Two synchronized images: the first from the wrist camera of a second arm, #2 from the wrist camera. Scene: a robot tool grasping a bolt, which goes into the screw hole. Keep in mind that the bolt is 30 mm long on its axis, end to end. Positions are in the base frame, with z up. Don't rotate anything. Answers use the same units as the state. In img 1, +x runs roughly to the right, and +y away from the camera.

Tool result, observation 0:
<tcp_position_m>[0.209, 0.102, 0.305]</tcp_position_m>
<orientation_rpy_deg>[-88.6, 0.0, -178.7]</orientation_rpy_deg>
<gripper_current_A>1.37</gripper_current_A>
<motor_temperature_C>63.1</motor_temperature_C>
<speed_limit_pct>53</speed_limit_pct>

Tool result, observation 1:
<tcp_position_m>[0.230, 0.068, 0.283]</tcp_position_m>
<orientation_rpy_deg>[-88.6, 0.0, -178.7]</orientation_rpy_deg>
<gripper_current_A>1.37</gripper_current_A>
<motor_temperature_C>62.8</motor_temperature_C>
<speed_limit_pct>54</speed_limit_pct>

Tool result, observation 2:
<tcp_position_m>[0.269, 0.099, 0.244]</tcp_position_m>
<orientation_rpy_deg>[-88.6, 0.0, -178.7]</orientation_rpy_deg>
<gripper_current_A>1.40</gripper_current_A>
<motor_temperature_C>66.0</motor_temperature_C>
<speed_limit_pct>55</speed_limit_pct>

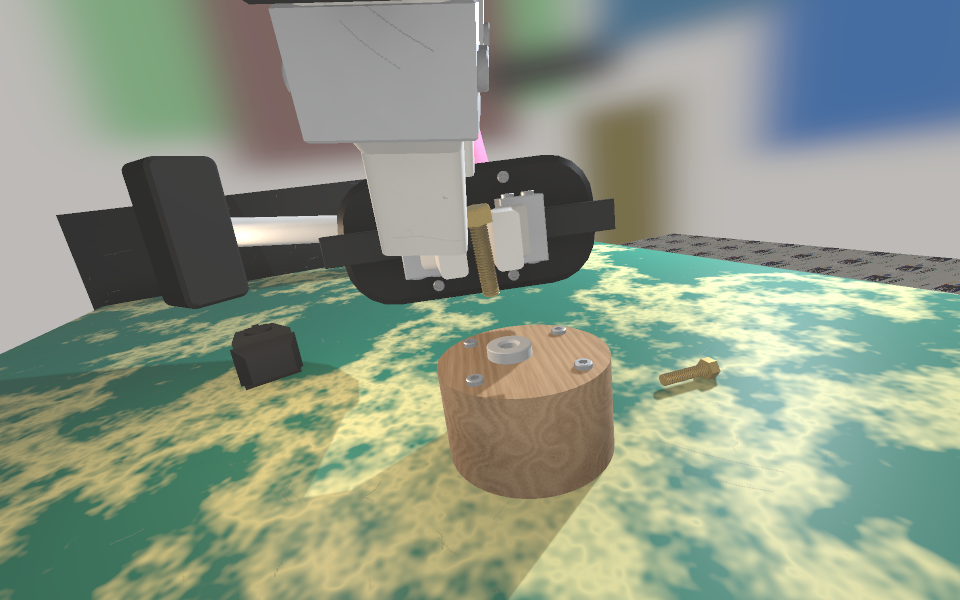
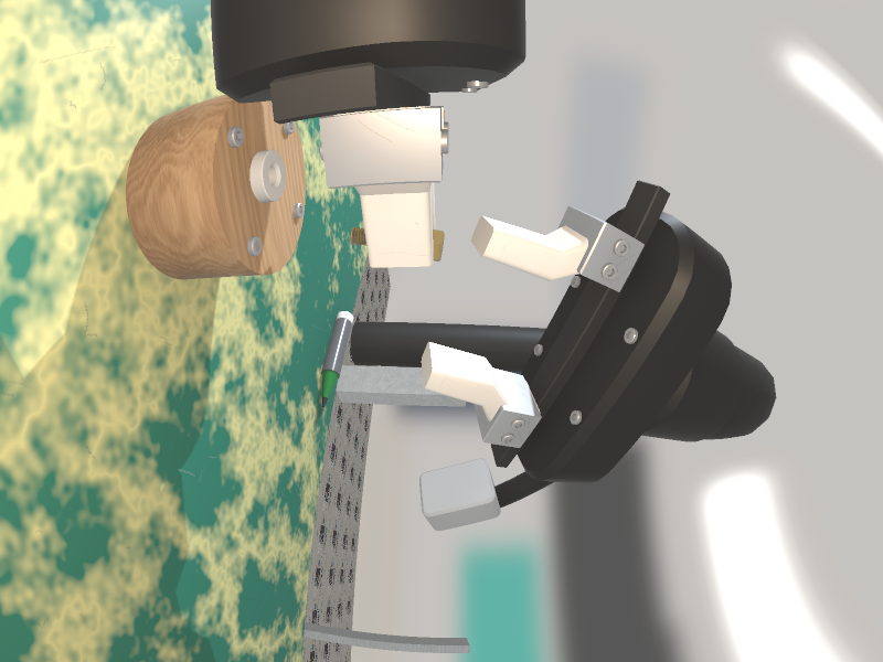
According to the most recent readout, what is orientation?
[-88.6, 0.0, -178.7]
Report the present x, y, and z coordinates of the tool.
[0.269, 0.099, 0.244]
